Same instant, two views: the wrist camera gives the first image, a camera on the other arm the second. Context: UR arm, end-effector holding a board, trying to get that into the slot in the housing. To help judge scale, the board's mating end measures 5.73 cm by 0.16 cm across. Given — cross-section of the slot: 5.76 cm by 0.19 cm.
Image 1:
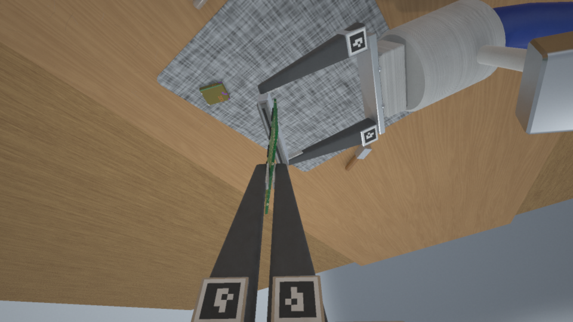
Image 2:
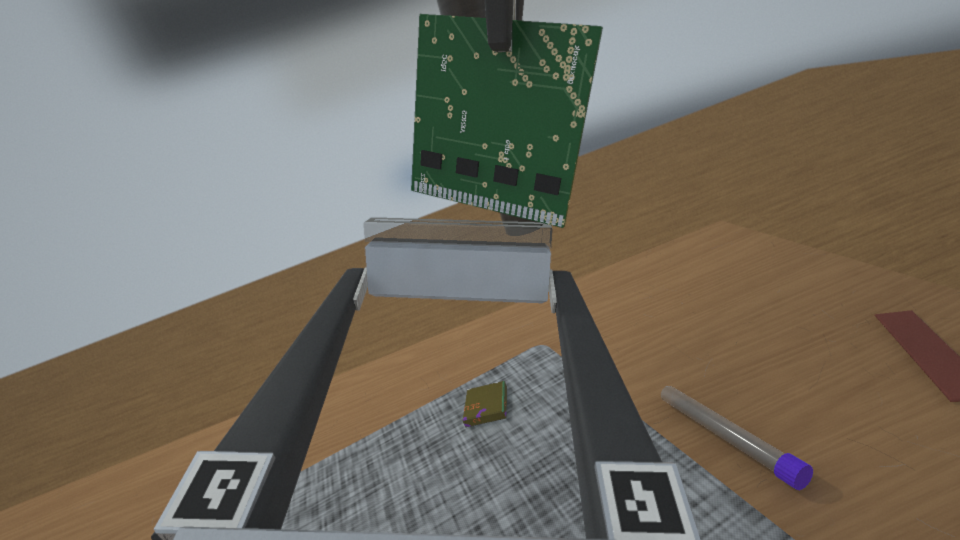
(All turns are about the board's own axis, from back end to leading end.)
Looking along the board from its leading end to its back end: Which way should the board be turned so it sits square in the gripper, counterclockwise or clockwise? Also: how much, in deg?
Clockwise, 10 degrees
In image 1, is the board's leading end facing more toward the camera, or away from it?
Away
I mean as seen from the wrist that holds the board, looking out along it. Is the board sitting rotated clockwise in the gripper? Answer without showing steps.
Yes
